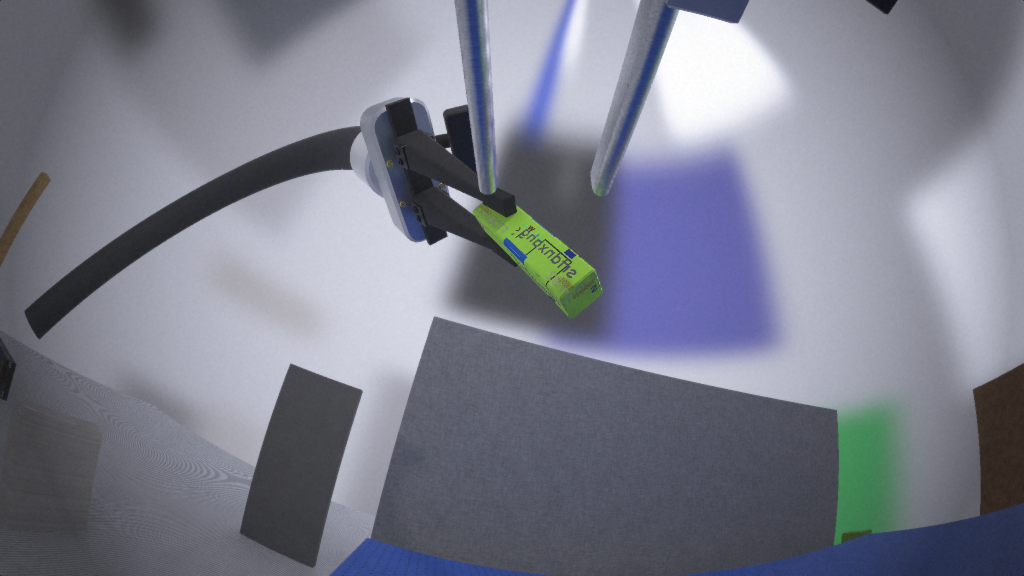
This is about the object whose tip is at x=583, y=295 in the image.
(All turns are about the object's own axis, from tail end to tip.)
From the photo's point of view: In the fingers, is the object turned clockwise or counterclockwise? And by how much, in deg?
Counterclockwise, 19°

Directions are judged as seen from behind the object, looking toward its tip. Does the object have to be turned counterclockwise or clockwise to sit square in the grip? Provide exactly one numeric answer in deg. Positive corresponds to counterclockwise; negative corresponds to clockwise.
19
